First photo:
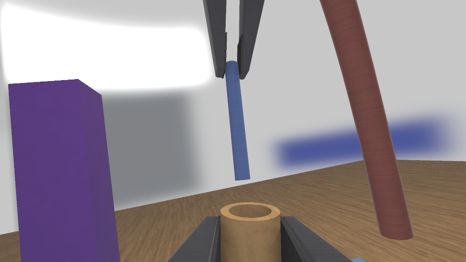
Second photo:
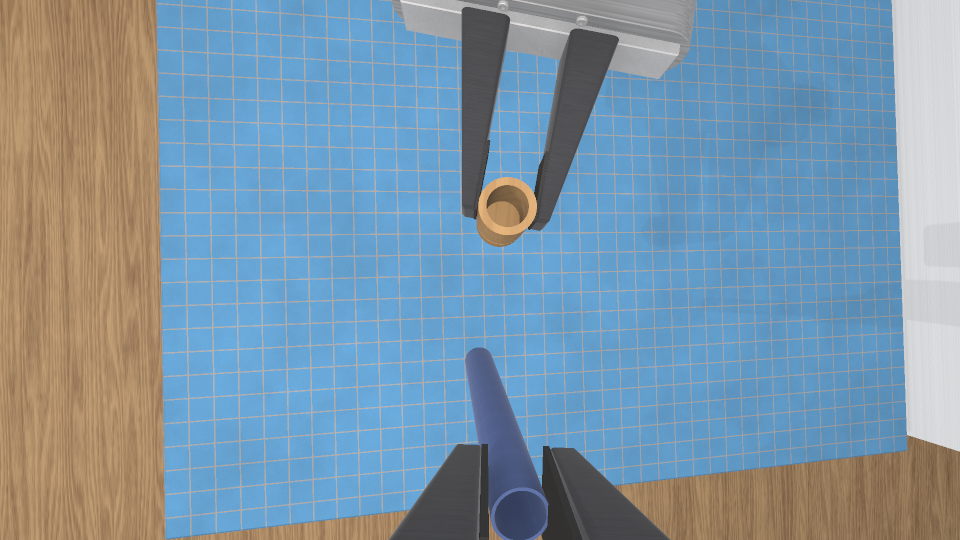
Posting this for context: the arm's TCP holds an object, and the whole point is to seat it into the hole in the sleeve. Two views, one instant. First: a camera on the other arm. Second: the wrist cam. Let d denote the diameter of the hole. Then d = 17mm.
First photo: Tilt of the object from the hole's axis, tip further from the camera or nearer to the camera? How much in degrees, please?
nearer, 8 degrees

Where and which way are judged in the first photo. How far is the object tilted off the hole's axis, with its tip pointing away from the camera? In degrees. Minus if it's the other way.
-8

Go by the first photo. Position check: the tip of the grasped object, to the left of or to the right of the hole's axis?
left

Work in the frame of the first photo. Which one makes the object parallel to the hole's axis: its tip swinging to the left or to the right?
left

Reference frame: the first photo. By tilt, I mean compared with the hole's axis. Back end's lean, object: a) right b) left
b

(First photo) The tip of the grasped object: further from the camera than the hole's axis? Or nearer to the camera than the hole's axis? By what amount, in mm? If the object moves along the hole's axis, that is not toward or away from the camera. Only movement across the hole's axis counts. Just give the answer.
further, 61.7 mm

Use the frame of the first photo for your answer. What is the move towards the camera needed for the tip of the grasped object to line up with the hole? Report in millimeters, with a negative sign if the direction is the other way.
61.7
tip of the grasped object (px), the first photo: [242, 179]
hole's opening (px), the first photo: [249, 210]
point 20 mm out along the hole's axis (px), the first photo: [249, 159]
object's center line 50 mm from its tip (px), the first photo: [235, 111]
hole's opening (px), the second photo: [507, 206]
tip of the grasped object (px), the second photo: [478, 360]
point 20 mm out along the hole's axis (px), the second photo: [512, 194]
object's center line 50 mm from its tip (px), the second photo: [494, 418]
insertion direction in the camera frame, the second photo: [-0.03, 0.05, 1.00]
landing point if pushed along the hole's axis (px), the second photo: [478, 360]
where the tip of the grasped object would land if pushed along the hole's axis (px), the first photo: [242, 182]

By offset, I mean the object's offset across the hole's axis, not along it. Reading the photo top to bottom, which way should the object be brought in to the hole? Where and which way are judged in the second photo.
Toward the top
